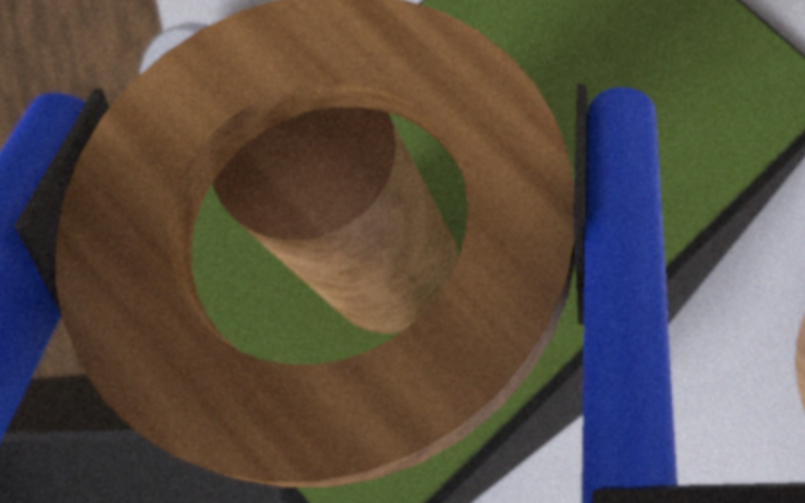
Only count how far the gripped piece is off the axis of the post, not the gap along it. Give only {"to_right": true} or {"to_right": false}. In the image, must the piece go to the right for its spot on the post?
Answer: {"to_right": false}
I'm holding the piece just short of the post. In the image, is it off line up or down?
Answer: down
